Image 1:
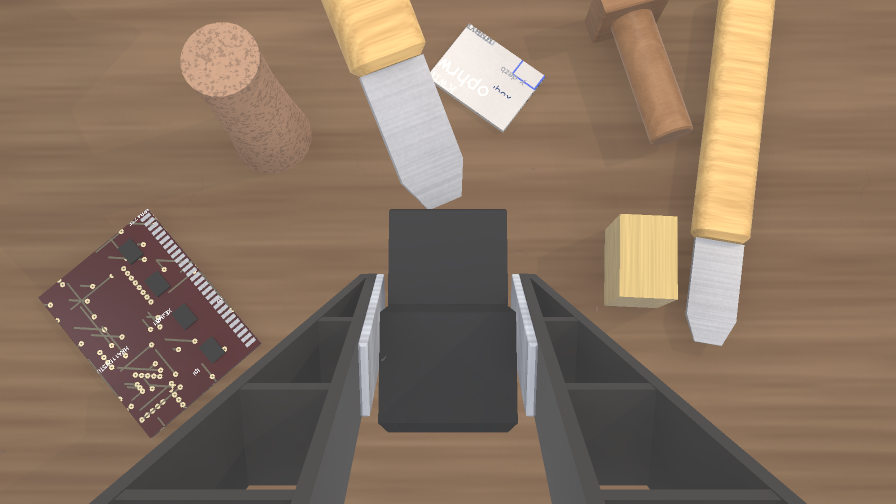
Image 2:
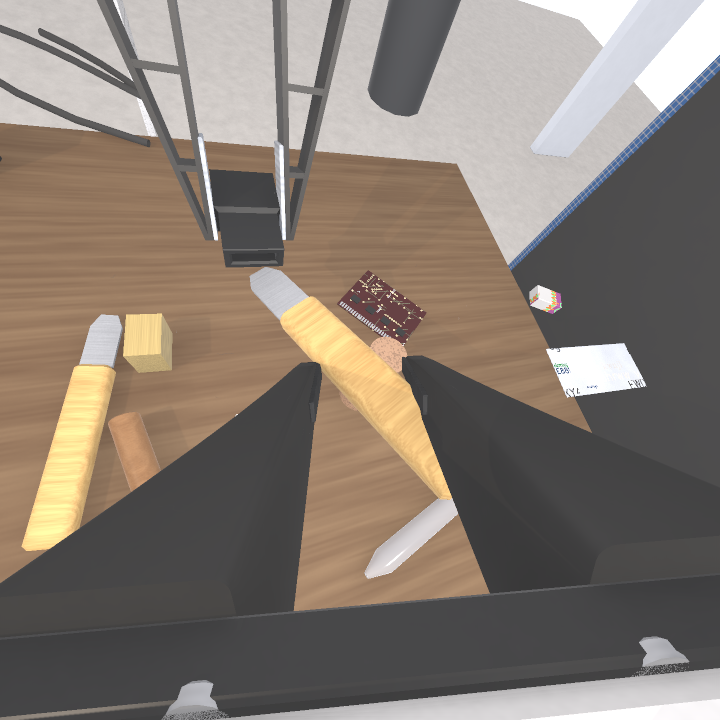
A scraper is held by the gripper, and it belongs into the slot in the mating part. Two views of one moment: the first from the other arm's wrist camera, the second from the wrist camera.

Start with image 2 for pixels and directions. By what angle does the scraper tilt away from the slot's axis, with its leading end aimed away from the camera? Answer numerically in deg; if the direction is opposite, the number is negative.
19.2
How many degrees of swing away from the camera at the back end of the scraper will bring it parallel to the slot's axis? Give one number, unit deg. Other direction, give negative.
19.2
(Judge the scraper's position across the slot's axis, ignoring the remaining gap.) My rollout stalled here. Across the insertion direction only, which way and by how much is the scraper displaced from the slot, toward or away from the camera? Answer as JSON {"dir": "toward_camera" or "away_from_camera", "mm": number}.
{"dir": "away_from_camera", "mm": 4.4}
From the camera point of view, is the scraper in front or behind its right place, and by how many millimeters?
Behind, 4.4 mm
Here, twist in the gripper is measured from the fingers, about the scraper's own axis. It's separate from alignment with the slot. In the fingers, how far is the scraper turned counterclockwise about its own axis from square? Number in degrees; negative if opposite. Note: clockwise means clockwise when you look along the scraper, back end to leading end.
6.2
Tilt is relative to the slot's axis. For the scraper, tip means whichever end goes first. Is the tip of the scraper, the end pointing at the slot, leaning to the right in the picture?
No
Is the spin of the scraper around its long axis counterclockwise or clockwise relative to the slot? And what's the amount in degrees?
Counterclockwise, 14.4°
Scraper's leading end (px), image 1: (444, 203)
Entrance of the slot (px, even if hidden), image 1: (448, 214)
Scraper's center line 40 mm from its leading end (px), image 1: (378, 34)
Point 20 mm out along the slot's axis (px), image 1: (448, 129)
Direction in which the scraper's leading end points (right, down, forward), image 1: [0.36, 0.92, 0.16]
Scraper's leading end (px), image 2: (257, 272)
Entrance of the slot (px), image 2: (254, 258)
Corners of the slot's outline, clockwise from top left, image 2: (231, 255), (276, 254), (276, 262), (232, 263)
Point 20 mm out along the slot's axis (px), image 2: (261, 297)
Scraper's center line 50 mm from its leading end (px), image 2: (322, 336)
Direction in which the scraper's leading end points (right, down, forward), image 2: [-0.64, -0.61, 0.47]
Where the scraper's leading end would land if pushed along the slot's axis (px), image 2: (256, 265)
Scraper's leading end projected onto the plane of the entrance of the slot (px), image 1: (444, 219)
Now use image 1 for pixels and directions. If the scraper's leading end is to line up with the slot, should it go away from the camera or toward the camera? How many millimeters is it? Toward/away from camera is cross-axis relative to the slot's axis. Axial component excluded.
Toward, 4.4 mm
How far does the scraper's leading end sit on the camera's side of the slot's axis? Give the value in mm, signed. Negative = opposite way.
-4.4
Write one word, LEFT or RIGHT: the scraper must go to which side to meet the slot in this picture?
RIGHT
